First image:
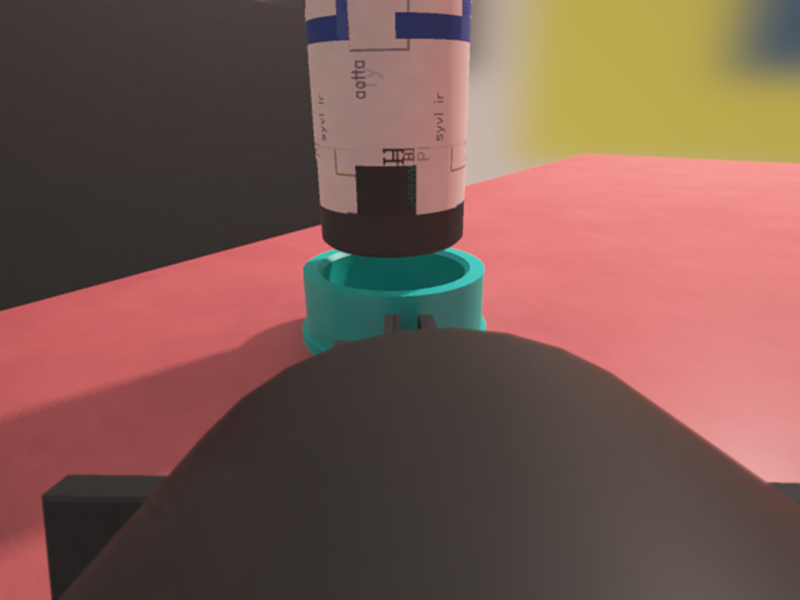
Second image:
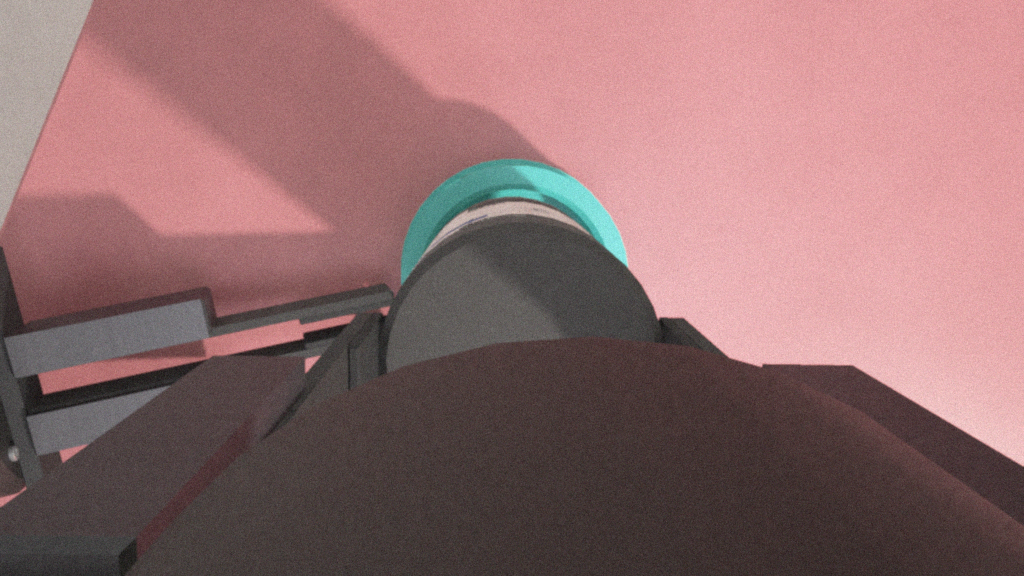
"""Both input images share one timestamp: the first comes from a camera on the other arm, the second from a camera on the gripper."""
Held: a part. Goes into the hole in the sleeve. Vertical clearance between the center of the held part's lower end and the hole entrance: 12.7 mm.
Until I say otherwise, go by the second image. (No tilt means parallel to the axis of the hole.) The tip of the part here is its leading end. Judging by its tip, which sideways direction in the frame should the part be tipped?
Left

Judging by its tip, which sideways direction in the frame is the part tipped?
Right
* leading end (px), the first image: (392,237)
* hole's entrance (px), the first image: (393,264)
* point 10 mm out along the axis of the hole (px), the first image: (393,242)
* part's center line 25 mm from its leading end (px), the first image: (391,178)
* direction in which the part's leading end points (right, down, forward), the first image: [0.01, 0.92, 0.39]
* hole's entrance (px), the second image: (515,280)
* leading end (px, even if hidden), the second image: (512,286)
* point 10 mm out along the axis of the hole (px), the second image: (517,285)
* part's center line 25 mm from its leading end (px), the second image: (513,298)
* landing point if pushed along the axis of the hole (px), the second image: (510,280)
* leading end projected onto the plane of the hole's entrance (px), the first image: (393,266)
